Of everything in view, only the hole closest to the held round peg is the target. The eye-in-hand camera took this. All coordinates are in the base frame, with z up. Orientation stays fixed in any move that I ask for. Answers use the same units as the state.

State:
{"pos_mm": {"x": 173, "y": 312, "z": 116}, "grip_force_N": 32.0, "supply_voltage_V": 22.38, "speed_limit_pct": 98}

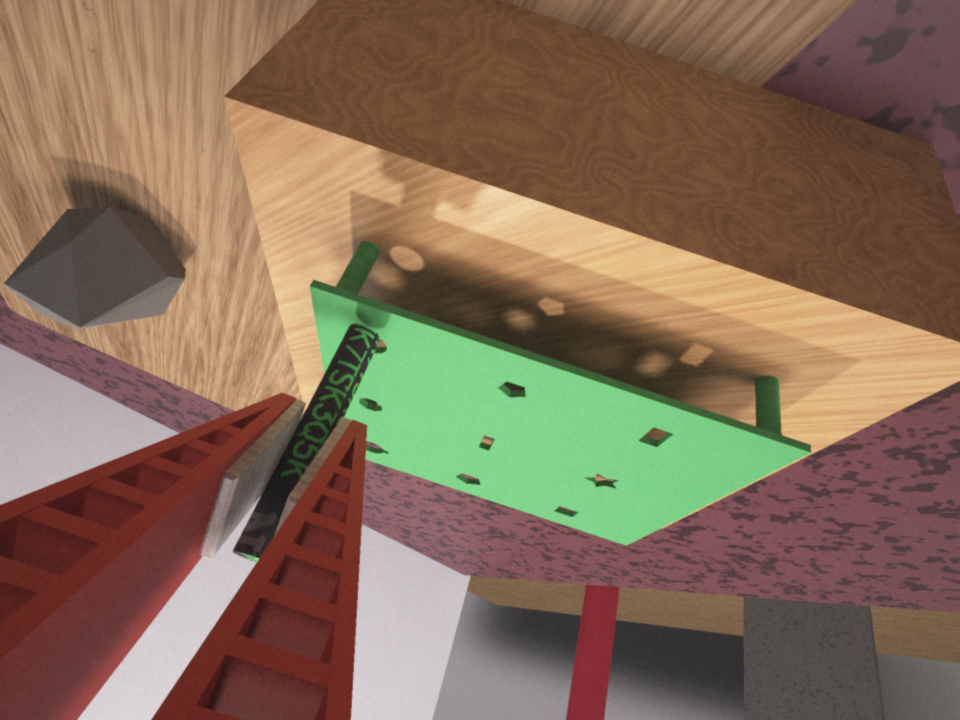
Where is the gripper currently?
{"x": 173, "y": 312, "z": 116}
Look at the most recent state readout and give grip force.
32.0 N
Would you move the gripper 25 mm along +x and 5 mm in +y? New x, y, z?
{"x": 198, "y": 317, "z": 116}
